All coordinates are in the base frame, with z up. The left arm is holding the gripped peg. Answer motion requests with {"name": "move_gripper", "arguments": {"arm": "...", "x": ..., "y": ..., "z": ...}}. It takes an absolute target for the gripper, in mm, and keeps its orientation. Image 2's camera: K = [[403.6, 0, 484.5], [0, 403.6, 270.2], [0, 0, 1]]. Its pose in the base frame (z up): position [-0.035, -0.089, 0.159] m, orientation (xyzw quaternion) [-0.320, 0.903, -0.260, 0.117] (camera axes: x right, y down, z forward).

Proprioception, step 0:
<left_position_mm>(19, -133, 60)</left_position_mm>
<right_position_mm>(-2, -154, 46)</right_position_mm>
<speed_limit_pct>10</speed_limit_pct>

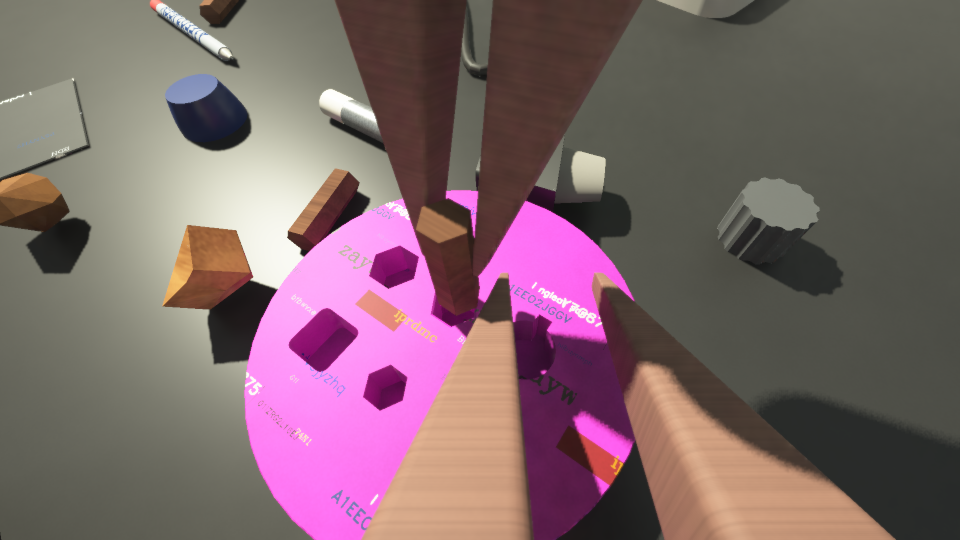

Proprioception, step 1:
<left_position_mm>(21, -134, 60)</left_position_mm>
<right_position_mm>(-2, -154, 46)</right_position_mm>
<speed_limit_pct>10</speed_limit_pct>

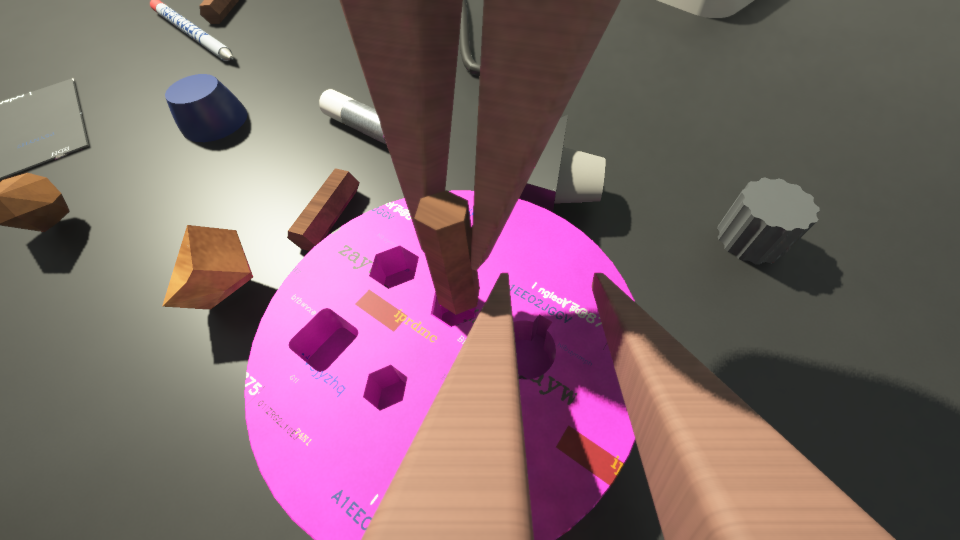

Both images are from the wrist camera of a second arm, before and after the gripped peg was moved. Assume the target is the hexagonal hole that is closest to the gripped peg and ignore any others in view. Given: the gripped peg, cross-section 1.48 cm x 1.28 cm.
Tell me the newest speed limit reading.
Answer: 10%
